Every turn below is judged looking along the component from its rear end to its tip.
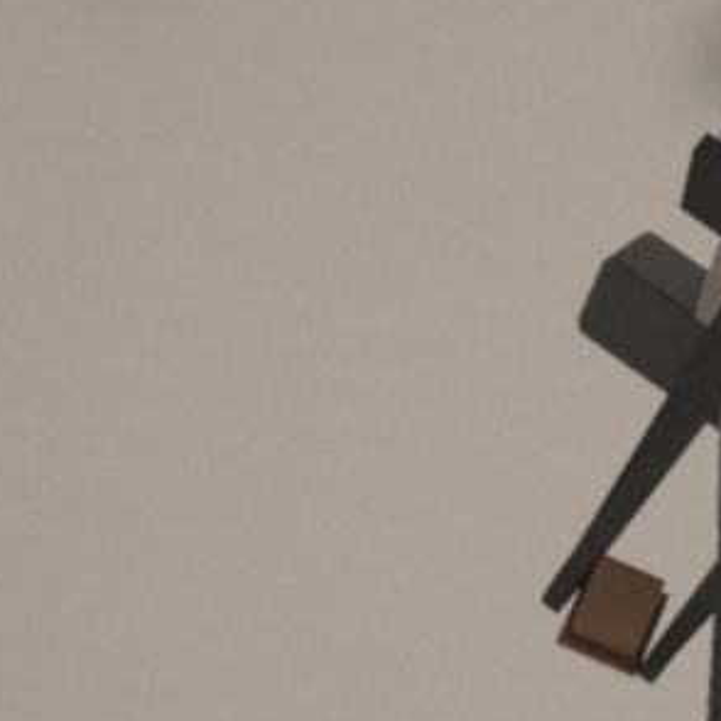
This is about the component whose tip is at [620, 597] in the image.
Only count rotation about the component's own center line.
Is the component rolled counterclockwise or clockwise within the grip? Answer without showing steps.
Clockwise
